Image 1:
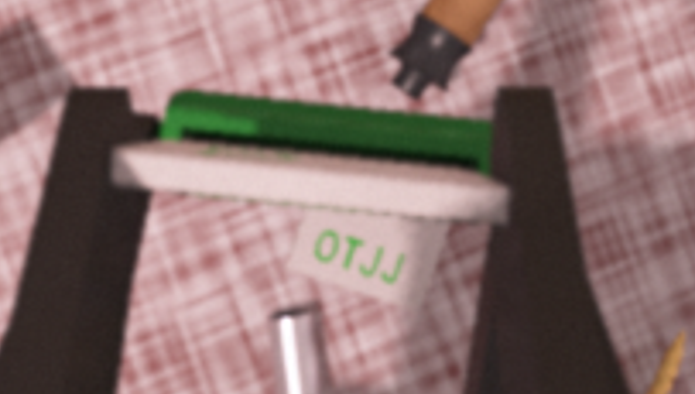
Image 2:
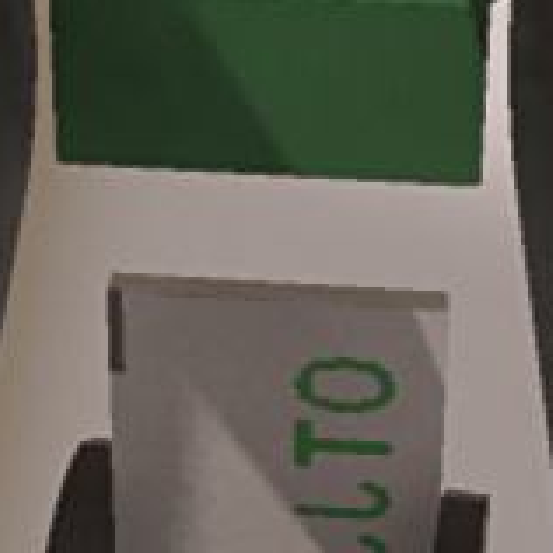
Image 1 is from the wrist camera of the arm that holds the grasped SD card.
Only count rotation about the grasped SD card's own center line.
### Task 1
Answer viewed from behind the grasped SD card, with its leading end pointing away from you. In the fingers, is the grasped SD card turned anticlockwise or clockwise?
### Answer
clockwise
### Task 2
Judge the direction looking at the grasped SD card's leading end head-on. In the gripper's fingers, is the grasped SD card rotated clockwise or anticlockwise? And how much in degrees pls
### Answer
anticlockwise, 6 deg
